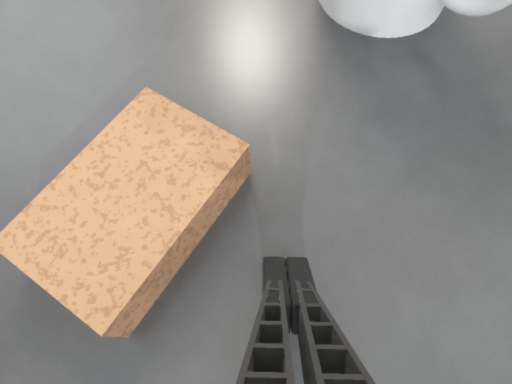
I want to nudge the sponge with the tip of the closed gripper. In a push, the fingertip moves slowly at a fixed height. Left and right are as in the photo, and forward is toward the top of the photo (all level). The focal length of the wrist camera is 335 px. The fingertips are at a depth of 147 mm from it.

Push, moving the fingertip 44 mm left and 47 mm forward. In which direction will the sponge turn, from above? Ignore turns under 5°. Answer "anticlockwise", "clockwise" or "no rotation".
anticlockwise
